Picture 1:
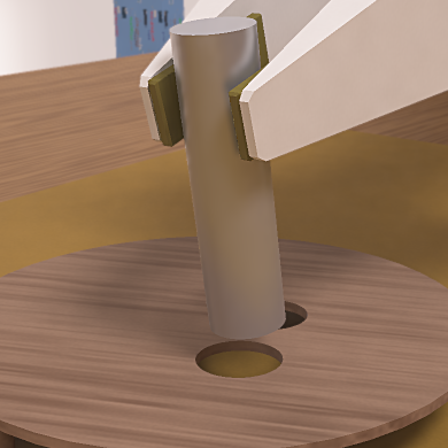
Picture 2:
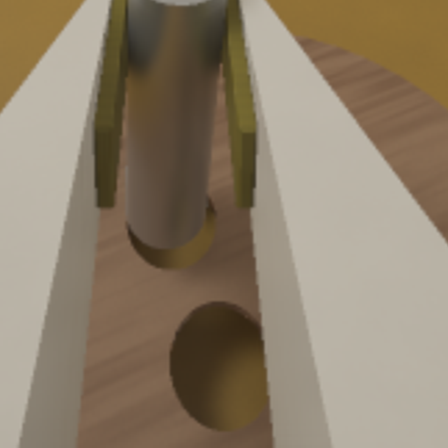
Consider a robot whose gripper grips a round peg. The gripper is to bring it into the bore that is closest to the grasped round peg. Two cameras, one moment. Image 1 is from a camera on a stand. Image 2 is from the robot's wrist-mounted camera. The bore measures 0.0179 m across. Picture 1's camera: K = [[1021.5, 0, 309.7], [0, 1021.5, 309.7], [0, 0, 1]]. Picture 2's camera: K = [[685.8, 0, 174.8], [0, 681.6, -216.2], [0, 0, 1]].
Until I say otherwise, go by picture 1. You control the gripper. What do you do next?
Tilt the round peg's rear end 6° to the right and 4° further from the camera, pivoting on its tip. Shift the round peg 1.8 mm to the left. Then slide it straight in.
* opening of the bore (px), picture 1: (239, 358)
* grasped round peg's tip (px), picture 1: (247, 321)
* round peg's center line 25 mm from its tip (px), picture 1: (234, 205)
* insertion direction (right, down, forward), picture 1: [-0.02, 0.93, 0.38]
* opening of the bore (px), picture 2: (171, 219)
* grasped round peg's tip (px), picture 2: (165, 207)
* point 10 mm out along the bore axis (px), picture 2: (171, 193)
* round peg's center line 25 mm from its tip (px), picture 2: (170, 118)
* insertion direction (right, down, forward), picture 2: [0.00, 0.84, 0.54]
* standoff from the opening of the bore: 8.1 mm
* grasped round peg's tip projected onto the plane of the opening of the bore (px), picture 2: (166, 227)
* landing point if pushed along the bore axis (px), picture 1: (247, 357)
